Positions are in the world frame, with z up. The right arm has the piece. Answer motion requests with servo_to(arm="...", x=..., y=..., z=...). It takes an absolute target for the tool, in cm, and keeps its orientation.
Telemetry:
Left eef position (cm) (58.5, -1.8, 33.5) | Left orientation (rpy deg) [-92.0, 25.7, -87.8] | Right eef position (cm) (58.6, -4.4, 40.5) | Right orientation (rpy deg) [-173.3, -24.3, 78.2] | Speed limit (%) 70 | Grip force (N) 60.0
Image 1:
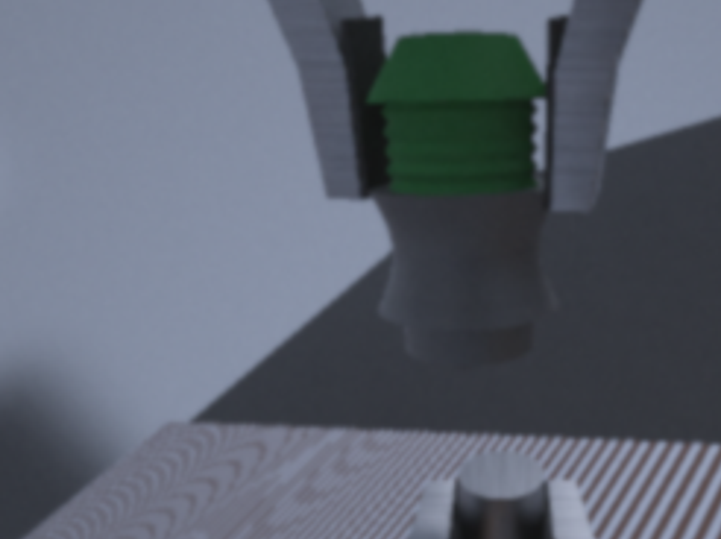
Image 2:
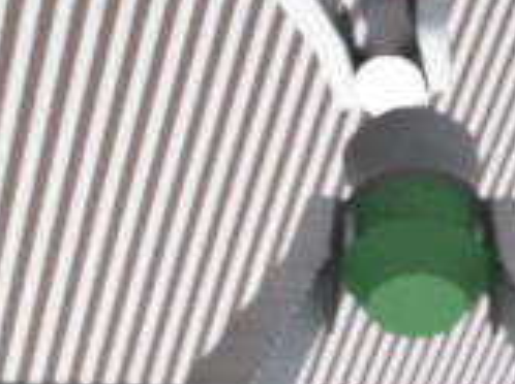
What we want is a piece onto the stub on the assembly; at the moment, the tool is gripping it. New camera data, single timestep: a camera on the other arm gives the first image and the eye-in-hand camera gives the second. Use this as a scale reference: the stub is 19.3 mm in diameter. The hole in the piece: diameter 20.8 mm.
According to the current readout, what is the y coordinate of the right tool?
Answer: -4.4
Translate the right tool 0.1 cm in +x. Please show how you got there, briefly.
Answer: Now at (58.6, -4.4, 40.5)
Move by (0.1, 0.0, 0.0)
x: 58.6 + 0.1 = 58.7
y: -4.4 + 0.0 = -4.4
z: 40.5 + 0.0 = 40.5
Answer: servo_to(arm="right", x=58.7, y=-4.4, z=40.5)
